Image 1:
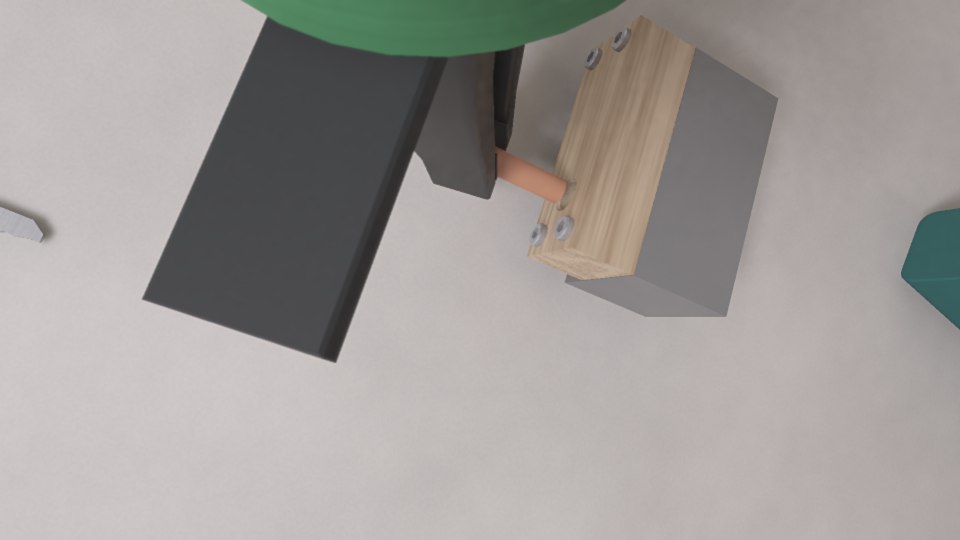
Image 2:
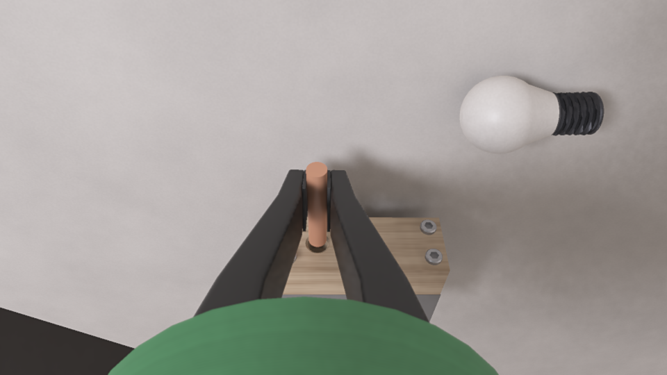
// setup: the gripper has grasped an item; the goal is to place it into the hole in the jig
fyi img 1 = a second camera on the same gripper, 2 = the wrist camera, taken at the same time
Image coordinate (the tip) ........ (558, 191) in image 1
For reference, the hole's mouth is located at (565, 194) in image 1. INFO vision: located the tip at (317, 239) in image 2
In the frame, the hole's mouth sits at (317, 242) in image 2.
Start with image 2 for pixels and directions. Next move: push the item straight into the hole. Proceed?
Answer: Yes. It's lined up and straight, so slide it straight in.
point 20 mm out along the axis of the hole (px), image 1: (501, 163)
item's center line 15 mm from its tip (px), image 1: (510, 168)
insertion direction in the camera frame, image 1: [0.87, 0.36, 0.33]
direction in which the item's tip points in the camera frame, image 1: [0.87, 0.36, 0.33]
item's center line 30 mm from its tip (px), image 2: (317, 188)
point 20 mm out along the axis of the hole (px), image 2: (317, 211)
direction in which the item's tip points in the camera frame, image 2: [-0.02, 0.67, 0.74]
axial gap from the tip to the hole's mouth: 2 mm
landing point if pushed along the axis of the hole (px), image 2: (317, 242)
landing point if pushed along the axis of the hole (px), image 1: (565, 194)
